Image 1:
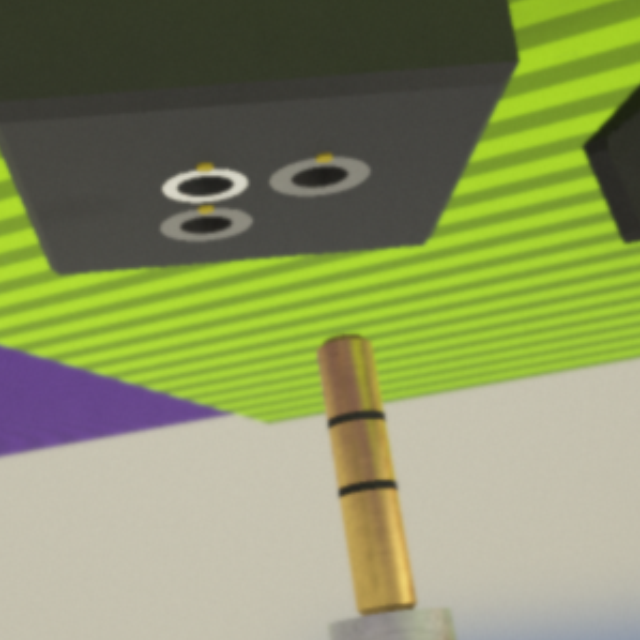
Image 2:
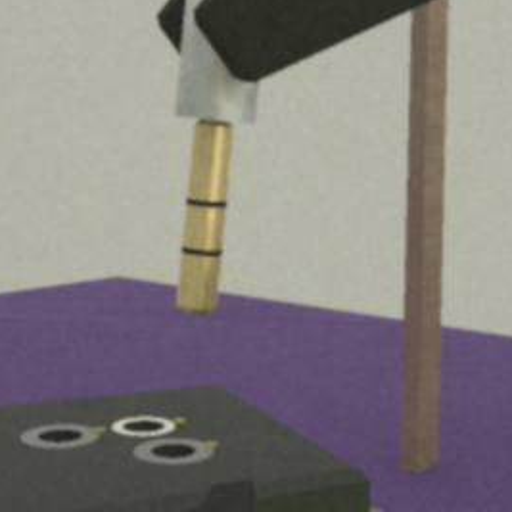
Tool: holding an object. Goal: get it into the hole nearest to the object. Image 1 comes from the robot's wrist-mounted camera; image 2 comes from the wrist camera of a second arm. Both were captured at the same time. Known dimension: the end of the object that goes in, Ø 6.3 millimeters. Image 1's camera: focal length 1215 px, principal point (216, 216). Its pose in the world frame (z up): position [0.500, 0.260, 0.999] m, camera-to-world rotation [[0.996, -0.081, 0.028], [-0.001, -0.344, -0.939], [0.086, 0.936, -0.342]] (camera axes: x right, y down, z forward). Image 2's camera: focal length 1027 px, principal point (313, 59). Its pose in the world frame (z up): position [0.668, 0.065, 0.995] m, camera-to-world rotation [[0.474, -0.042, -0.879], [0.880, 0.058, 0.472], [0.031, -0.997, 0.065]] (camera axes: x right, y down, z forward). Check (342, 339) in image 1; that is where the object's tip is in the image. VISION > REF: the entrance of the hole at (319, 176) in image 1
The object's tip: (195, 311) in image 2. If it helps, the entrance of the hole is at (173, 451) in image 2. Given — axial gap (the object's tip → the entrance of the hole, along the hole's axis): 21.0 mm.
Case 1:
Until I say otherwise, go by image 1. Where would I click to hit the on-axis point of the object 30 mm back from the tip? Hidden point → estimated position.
(388, 617)
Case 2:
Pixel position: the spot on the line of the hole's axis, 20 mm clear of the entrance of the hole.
(339, 337)
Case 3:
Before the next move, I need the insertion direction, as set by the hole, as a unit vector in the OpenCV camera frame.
[-0.09, -0.94, 0.34]
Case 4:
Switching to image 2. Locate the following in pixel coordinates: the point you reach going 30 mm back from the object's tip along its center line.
(214, 119)
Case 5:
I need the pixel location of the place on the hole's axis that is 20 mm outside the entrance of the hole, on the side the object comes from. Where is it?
(178, 319)
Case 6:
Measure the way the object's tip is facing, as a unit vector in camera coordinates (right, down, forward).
[-0.09, 0.99, -0.06]
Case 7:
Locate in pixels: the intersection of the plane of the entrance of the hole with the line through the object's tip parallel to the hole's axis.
(190, 448)
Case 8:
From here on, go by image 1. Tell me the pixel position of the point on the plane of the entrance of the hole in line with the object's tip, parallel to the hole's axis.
(321, 167)
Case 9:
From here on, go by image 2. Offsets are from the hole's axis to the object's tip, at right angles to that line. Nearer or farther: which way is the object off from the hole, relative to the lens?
Farther
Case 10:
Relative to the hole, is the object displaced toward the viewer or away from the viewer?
Away from the viewer
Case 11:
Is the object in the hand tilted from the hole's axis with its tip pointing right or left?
Left
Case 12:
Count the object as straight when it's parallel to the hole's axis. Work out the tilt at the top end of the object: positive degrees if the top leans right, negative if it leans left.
+4°
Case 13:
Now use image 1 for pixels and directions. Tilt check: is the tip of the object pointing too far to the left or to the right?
left
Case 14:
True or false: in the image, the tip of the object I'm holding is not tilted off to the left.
False
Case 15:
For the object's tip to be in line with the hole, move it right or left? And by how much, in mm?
Left, 0.3 mm
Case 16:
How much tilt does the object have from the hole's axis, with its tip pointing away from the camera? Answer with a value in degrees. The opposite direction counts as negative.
3
